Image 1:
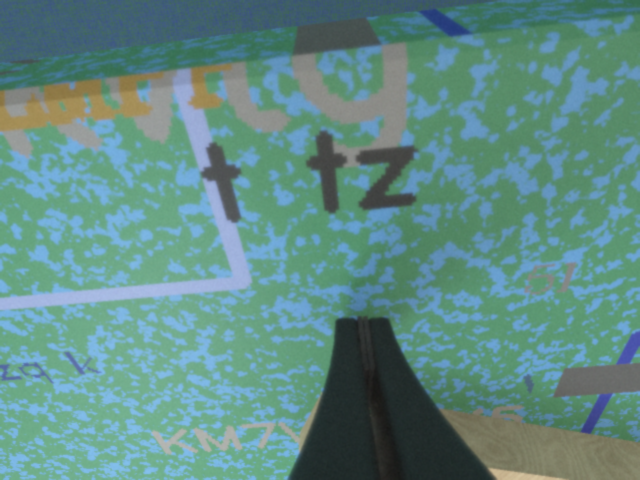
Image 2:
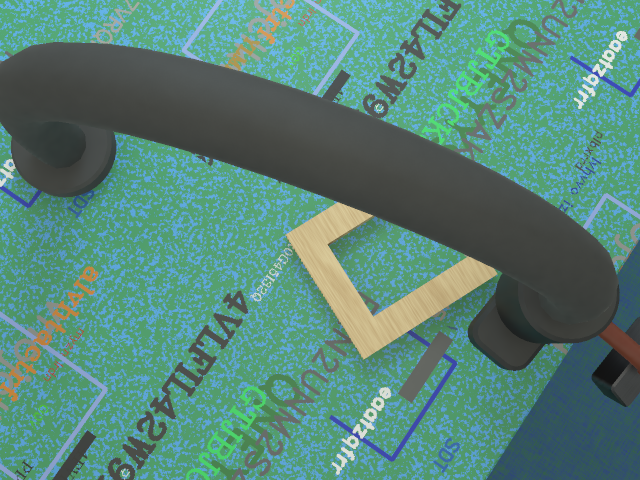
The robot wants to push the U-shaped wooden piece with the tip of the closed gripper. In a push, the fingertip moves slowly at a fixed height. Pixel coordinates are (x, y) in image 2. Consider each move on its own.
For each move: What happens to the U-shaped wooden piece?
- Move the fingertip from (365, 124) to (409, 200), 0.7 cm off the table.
It slides, and turns clockwise by about 15° (seen from above).
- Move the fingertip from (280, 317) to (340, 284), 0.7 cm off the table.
It slides along with almost no turn.
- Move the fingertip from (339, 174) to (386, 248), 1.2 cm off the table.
It slides, and turns clockwise by about 10° (seen from above).
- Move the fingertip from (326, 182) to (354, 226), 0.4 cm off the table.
It slides along with almost no turn.
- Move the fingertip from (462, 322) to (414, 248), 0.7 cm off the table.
It slides, and turns counterclockwise by about 25° (seen from above).
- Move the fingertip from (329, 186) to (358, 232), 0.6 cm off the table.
It slides along with almost no turn.
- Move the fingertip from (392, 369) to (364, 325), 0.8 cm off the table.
It slides, and turns clockwise by about 10° (seen from above).
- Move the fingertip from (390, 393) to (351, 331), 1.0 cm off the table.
It slides, and turns clockwise by about 15° (seen from above).
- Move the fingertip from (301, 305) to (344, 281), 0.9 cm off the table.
It slides along with almost no turn.
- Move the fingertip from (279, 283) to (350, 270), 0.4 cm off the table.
It slides along with almost no turn.
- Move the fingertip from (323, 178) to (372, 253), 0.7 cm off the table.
It slides along with almost no turn.
